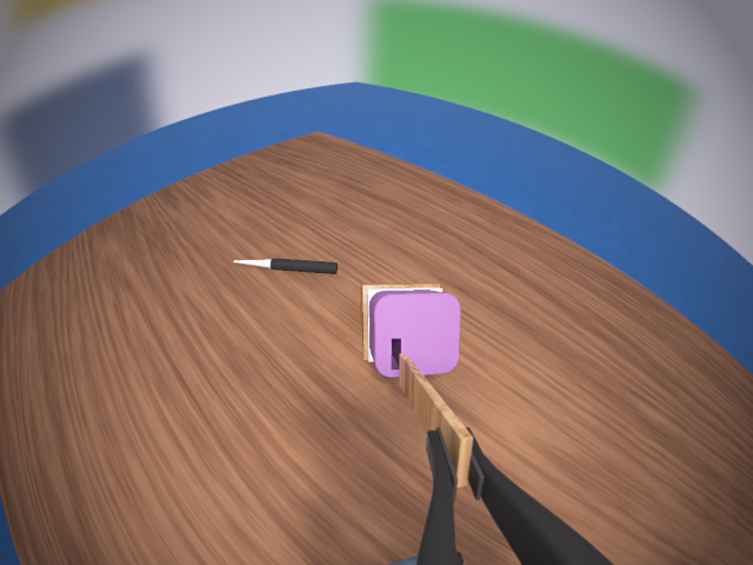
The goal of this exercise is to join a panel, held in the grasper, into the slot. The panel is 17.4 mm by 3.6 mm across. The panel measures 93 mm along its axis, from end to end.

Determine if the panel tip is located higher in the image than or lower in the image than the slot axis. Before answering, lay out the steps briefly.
Tip at (402, 368), slot at (396, 354)
Gap along the axis ≈ 19.9 mm
Pushed straight in, it lands at (396, 358)
Its miss has a component of 4.6 px toward the bottom of the picture
Scale that way ≈ 1.58 px/mm
Offset = 4.6 / 1.58 = 2.9 mm
Answer: lower
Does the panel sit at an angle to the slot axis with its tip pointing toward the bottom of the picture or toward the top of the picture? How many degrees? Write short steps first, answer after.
Tip at (402, 368)
50 mm back along its center line: (426, 405)
If it were straight, that would be at (426, 405)
The difference has a component of 0.0 px toward the bottom of the picture
At about 2.25 px/mm, that's 0.0 / 2.25 = 0.0 mm
Its rear end leans asin(0.0 / 50) = 0° that way
Answer: 0°
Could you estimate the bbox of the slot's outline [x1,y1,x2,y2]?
[391, 338, 401, 369]
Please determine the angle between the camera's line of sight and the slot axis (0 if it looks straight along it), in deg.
18°
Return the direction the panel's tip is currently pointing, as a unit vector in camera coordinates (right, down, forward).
[-0.10, -0.04, 0.99]
